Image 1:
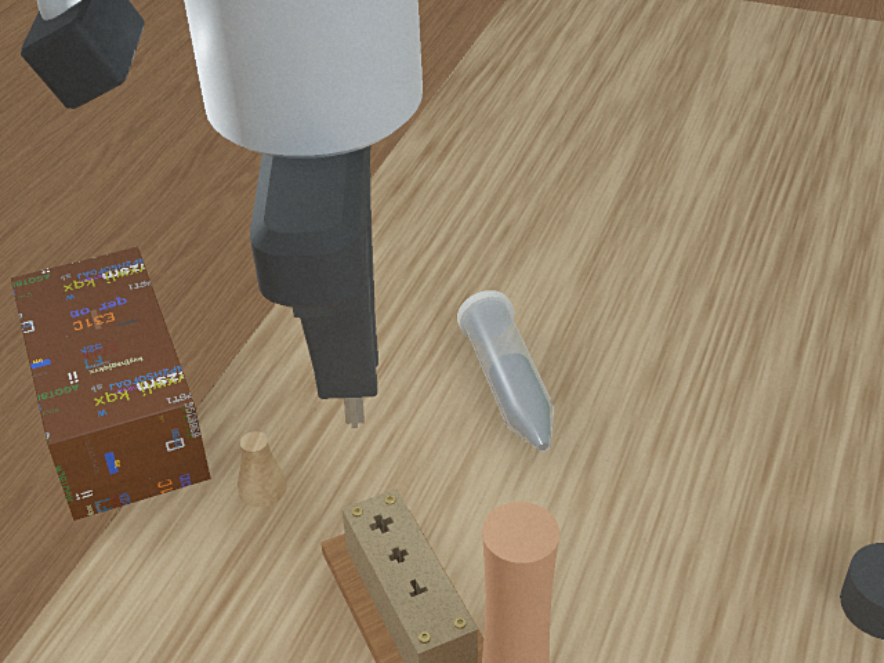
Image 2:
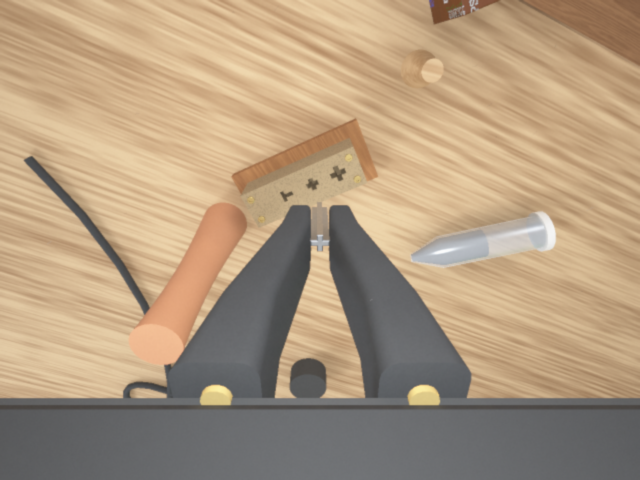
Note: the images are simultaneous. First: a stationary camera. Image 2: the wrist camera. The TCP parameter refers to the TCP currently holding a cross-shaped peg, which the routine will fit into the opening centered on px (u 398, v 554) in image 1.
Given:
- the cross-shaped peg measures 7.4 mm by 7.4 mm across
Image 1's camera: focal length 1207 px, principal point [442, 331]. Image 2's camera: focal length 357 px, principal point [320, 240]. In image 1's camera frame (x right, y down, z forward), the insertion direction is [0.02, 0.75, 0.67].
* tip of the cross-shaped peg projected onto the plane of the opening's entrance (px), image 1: [367, 547]
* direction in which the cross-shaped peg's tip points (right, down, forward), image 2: [-0.01, -0.47, 0.88]

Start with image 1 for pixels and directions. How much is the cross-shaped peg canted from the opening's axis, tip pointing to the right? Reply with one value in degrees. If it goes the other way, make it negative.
-1.0

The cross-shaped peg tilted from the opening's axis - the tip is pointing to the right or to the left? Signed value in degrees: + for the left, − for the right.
+1.0

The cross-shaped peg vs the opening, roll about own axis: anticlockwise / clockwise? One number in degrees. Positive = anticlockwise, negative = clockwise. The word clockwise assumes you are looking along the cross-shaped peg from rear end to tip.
-23.8
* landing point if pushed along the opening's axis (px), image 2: [318, 164]
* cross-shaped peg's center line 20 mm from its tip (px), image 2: [319, 227]
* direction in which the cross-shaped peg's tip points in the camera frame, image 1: [0.00, 0.75, 0.66]
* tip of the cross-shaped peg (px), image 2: [319, 208]
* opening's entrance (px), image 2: [312, 184]
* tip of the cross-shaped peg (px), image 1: [355, 422]

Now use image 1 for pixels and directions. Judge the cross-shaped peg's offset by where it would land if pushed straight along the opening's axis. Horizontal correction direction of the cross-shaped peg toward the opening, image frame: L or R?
R

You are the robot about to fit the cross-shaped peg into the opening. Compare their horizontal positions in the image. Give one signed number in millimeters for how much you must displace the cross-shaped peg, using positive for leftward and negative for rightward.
-13.4 mm

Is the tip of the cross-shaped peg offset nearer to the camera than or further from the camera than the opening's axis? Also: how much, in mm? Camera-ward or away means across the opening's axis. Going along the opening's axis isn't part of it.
further, 5.7 mm

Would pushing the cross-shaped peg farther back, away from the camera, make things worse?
Yes
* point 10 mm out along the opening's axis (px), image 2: [312, 189]
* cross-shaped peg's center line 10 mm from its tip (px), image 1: [353, 404]

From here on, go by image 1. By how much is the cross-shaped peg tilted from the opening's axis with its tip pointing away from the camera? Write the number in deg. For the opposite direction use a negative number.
-0.2
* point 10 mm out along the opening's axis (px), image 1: [397, 540]
